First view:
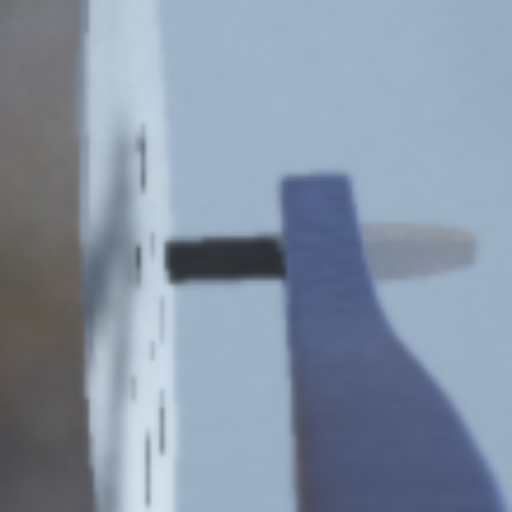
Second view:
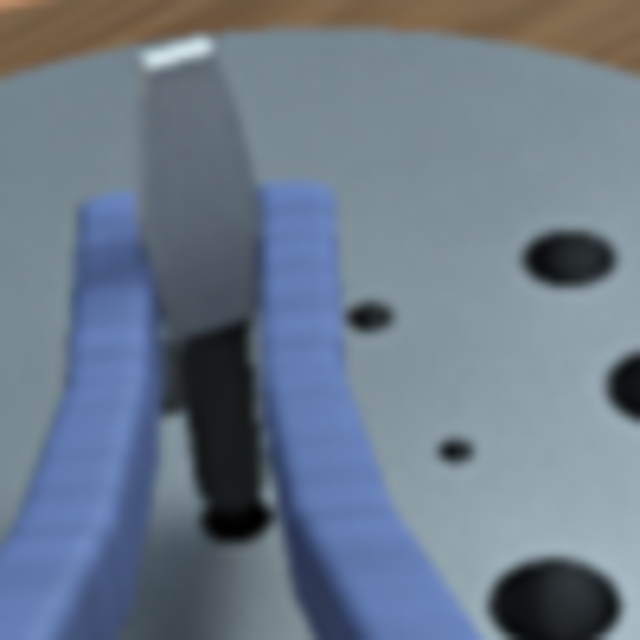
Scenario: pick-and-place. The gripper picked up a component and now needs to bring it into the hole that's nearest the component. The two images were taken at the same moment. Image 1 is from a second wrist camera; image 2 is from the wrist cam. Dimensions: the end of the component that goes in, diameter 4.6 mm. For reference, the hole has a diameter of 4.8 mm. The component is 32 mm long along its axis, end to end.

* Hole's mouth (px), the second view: (236, 518)
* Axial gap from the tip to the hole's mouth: 3 mm
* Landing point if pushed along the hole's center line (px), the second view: (235, 518)
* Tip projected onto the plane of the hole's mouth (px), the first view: (139, 262)
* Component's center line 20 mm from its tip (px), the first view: (357, 253)
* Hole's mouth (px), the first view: (139, 263)
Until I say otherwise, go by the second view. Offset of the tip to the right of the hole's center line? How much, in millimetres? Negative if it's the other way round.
0
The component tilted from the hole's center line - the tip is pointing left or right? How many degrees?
0 deg
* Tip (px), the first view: (166, 261)
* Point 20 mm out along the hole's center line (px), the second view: (207, 270)
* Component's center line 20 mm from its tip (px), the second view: (199, 231)
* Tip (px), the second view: (231, 485)
